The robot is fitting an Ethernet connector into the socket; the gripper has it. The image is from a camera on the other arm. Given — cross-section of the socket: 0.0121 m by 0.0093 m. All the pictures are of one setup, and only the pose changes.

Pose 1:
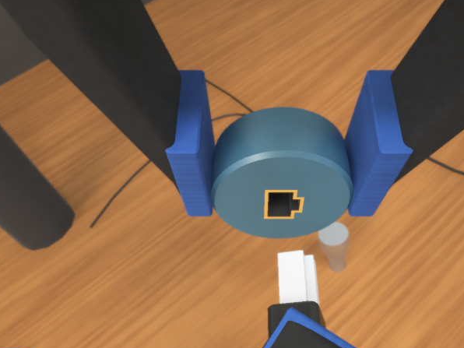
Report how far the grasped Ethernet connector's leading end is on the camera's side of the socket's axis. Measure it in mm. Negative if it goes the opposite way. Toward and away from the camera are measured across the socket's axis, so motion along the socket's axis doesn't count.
-4.8
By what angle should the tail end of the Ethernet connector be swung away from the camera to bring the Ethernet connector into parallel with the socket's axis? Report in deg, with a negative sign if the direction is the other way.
-2
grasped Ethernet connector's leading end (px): [294, 260]
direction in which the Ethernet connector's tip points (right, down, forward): [0.00, -0.83, 0.56]

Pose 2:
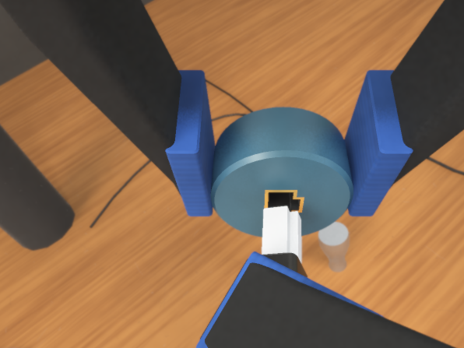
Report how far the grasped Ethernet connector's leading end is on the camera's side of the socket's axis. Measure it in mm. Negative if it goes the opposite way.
0.0
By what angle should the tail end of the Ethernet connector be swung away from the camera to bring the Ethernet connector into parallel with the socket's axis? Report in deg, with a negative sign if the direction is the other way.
-5
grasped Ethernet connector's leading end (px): [280, 216]
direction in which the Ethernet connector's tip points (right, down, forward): [0.05, -0.86, 0.51]
